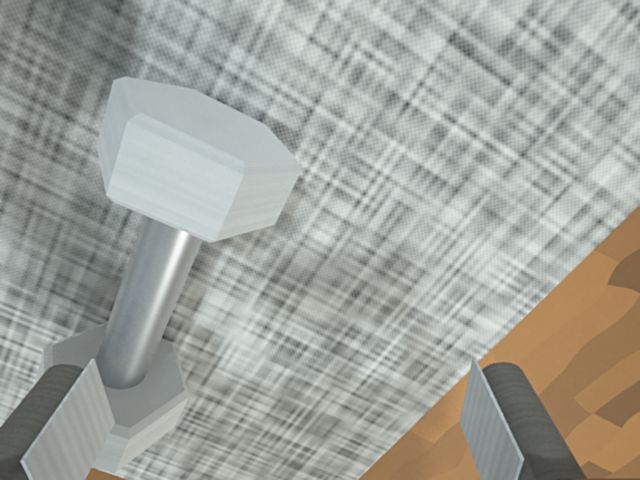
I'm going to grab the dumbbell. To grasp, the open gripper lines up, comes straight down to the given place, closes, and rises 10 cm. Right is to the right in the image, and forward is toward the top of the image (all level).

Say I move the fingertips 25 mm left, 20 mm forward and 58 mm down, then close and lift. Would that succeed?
No.

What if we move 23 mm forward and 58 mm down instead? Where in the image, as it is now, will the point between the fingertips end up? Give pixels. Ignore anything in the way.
(294, 224)

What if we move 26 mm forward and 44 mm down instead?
(292, 233)
